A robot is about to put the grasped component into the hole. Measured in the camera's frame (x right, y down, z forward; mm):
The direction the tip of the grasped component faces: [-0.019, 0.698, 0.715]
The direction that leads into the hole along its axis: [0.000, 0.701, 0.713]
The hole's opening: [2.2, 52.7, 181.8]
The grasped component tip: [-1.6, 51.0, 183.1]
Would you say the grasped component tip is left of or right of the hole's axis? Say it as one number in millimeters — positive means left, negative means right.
4

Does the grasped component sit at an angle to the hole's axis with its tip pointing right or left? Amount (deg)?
1° left

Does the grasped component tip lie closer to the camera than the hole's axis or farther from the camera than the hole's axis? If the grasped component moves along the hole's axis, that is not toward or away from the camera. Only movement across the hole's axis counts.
farther
